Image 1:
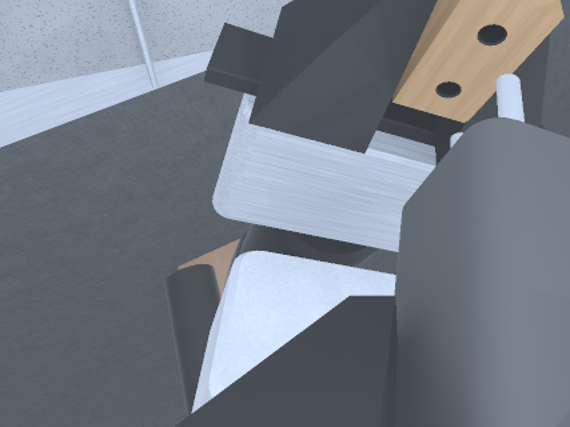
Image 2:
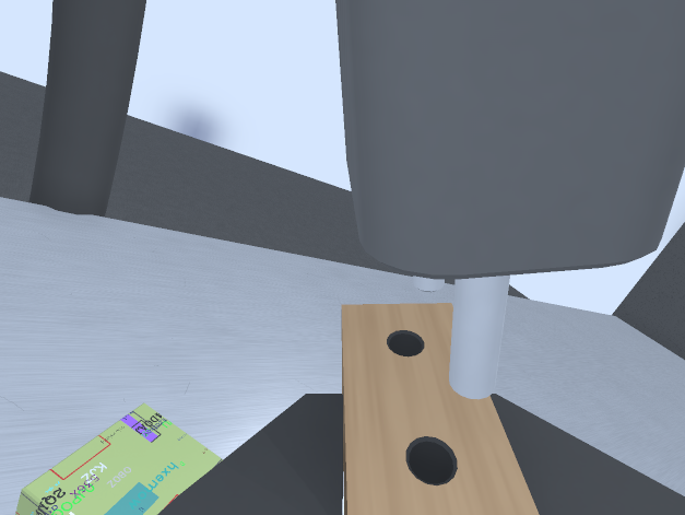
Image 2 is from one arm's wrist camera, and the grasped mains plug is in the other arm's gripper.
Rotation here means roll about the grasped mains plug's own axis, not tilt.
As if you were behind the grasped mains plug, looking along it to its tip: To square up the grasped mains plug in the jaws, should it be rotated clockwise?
no
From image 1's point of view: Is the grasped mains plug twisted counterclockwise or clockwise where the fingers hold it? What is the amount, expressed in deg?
clockwise, 24 deg
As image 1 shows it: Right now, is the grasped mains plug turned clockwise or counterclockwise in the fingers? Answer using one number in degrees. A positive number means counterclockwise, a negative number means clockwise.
-24
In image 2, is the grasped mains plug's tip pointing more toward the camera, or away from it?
away
